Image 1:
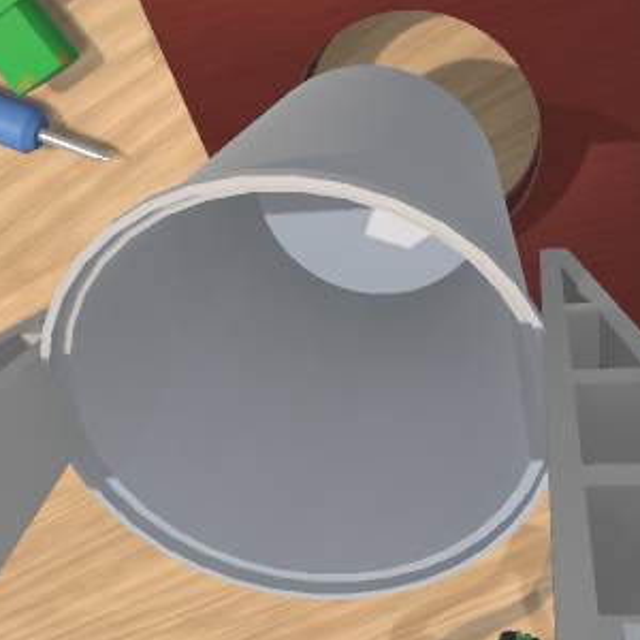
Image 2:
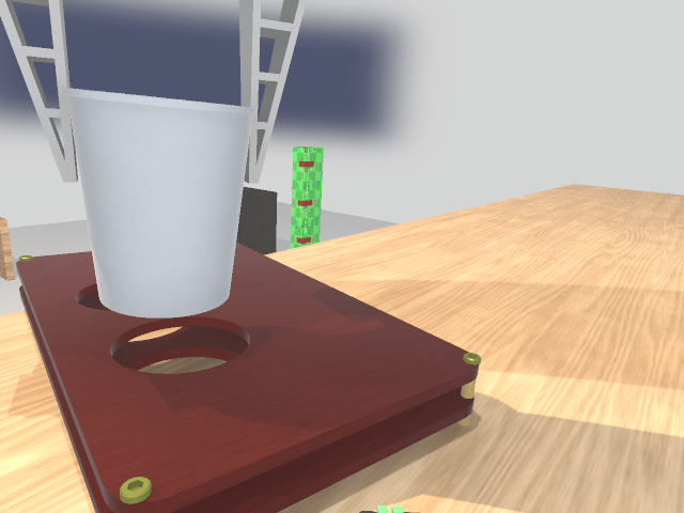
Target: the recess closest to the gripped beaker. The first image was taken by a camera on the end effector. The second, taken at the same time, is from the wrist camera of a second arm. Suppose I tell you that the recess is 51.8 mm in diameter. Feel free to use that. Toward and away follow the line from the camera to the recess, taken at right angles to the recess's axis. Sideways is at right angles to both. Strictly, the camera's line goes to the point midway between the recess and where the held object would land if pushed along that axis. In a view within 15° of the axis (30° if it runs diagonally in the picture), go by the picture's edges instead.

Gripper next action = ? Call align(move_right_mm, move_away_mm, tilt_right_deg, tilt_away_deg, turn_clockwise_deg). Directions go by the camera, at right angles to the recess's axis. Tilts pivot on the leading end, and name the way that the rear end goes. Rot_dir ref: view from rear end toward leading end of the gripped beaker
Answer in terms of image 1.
align(3.7, -4.2, -3, -2, 0)
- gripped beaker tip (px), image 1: [375, 188]
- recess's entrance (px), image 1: [414, 142]
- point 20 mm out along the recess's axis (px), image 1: [402, 174]
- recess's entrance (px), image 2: [182, 341]
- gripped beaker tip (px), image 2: [167, 292]
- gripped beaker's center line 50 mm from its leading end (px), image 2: [166, 157]
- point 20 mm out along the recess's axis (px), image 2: [181, 293]
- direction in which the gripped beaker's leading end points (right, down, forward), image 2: [-0.10, 0.95, 0.30]
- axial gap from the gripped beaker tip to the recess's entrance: 21.5 mm
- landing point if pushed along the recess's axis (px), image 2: [169, 345]
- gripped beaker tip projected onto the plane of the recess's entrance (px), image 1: [390, 153]

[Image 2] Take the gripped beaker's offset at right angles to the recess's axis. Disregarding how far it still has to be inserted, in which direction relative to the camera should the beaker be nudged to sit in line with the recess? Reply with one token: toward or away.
away

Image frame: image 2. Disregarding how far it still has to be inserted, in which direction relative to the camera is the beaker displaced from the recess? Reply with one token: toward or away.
toward
